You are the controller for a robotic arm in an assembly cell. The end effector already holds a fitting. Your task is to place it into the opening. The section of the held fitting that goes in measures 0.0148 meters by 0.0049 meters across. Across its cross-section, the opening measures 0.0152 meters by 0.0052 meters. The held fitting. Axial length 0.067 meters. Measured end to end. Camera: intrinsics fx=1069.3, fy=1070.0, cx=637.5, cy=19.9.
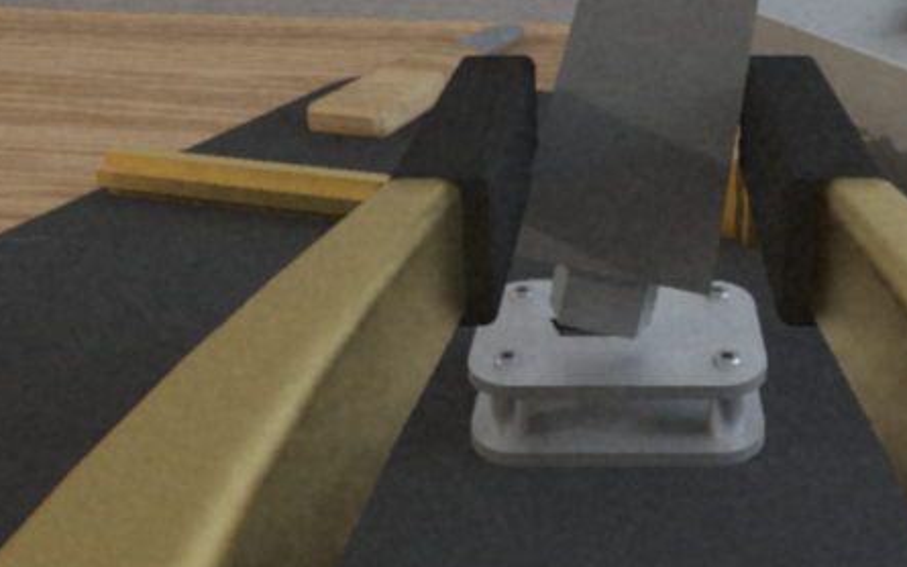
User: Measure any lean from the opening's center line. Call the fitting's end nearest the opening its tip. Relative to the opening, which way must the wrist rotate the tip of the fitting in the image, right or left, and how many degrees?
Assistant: Right, 11.9 degrees

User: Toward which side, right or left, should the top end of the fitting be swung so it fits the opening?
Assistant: left

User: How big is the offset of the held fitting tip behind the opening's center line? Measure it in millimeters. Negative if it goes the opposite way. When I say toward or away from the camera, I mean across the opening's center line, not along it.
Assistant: -5.1

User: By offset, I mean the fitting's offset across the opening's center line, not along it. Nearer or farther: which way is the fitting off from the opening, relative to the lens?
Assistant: Nearer
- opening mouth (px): (599, 327)
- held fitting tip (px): (597, 324)
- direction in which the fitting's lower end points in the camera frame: [-0.21, 0.96, 0.19]
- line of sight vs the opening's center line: 60.8°
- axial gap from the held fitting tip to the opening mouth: 3.3 mm
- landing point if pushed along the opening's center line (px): (597, 345)
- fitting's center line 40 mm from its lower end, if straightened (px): (594, 45)
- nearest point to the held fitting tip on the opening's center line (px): (599, 306)
